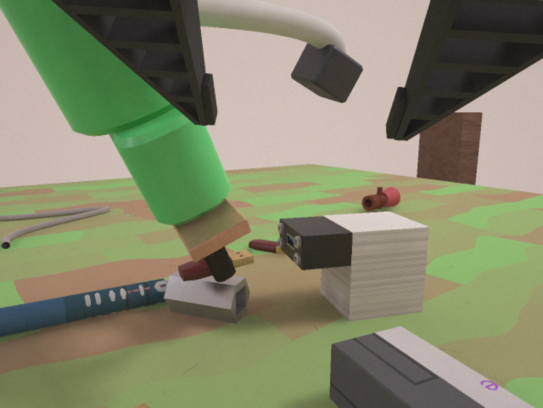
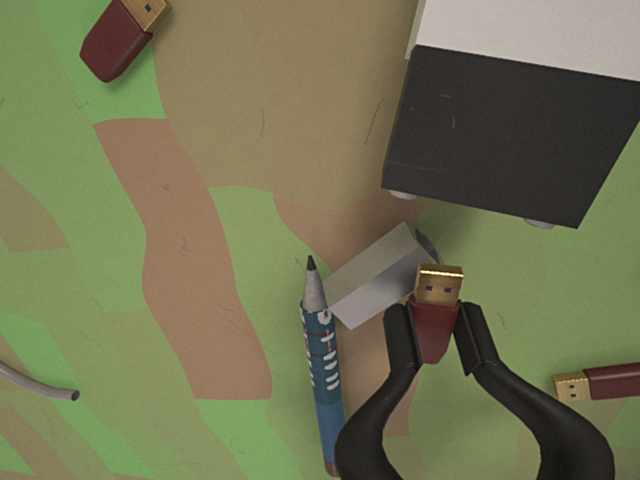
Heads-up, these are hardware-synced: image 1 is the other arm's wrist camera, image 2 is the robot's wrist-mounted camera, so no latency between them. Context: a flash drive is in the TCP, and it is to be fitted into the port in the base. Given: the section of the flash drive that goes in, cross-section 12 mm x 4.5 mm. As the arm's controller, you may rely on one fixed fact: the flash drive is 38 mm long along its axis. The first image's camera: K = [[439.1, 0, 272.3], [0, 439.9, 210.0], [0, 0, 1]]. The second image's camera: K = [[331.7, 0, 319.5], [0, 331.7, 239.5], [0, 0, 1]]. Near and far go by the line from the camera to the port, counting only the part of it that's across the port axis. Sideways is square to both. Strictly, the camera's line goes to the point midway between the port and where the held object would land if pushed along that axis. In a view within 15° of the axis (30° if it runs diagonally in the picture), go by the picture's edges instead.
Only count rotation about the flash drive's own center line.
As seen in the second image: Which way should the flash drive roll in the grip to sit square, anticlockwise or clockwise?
Anticlockwise
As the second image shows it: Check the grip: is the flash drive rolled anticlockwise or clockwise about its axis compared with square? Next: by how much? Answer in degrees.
12 degrees clockwise
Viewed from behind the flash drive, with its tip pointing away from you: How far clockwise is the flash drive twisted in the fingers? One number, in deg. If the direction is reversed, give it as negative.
-12
